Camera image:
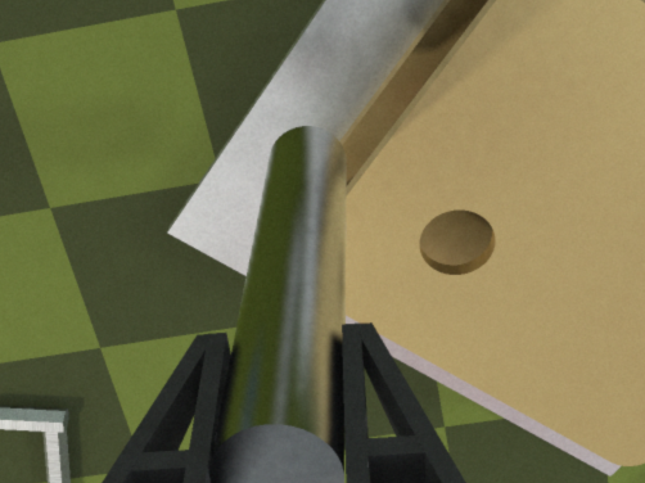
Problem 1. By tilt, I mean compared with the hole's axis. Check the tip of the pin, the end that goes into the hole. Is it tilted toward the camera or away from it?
Away from it
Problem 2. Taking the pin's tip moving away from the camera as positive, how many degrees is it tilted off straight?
2°
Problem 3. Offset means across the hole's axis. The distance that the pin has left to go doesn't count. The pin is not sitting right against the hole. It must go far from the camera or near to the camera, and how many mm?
Far from the camera, by 20.5 mm.
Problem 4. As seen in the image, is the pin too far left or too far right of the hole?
Too far left
